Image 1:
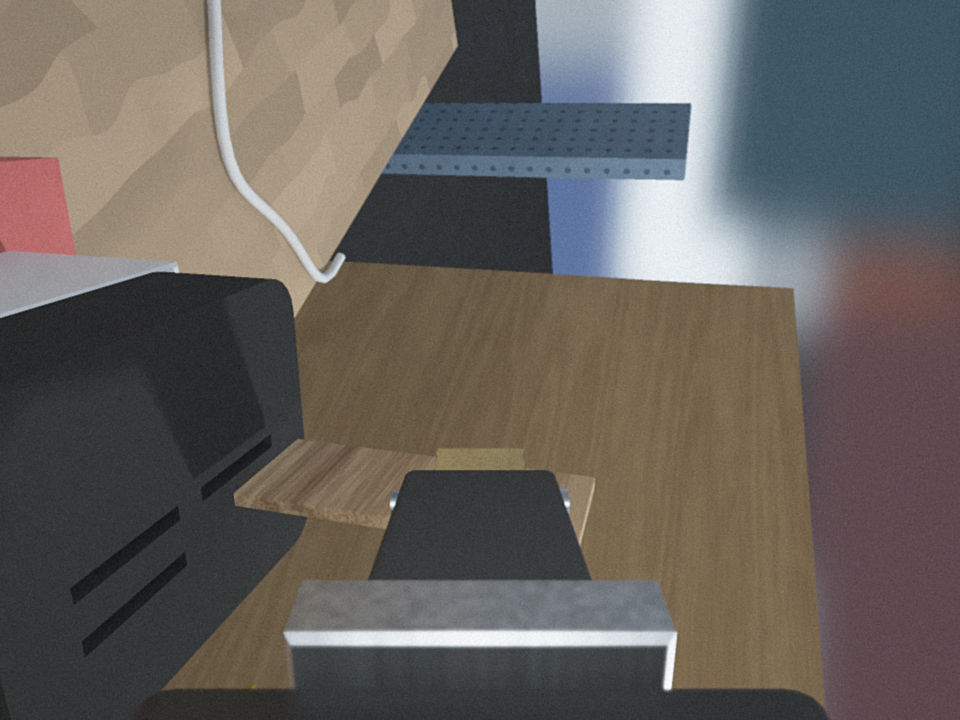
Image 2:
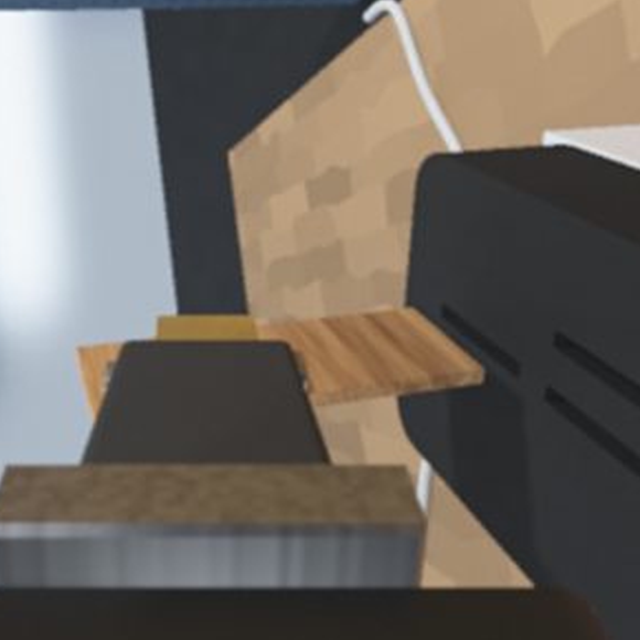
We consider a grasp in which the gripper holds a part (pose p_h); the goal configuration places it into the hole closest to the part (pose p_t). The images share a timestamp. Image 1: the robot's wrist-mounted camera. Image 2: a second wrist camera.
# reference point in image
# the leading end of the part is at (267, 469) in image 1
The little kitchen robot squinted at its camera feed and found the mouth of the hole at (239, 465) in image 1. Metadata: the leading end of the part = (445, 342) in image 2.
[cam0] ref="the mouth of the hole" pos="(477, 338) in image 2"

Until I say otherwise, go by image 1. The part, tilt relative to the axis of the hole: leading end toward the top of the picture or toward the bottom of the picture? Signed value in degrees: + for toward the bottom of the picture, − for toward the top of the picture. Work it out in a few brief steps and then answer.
Leading end at (267, 469)
50 mm back along its center line: (477, 499)
If it were straight, that would be at (477, 499)
The difference has a component of 0.1 px toward the bottom of the picture
At about 4.77 px/mm, that's 0.1 / 4.77 = 0.0 mm
Its rear end leans asin(0.0 / 50) = 0° that way
Final answer: 0

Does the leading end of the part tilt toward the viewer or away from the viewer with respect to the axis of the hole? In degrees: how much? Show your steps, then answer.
Leading end at (267, 469)
50 mm back along its center line: (477, 499)
If it were straight, that would be at (477, 499)
The difference has a component of 0.4 px away from the viewer
At about 1.09 px/mm, that's 0.4 / 1.09 = 0.4 mm
Its rear end leans asin(0.4 / 50) = 0° that way
Final answer: 0 degrees
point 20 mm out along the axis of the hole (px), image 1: (317, 476)
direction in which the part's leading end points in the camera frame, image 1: [-0.97, -0.09, 0.24]
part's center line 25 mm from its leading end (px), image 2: (331, 357)
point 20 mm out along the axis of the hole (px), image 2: (389, 350)
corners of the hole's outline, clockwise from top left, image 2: (442, 302), (520, 363), (518, 380), (440, 316)
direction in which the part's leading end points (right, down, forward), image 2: [0.97, -0.08, 0.25]
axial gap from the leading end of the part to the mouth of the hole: 7.4 mm
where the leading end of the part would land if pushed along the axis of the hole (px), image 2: (477, 337)
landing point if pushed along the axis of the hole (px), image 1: (239, 465)
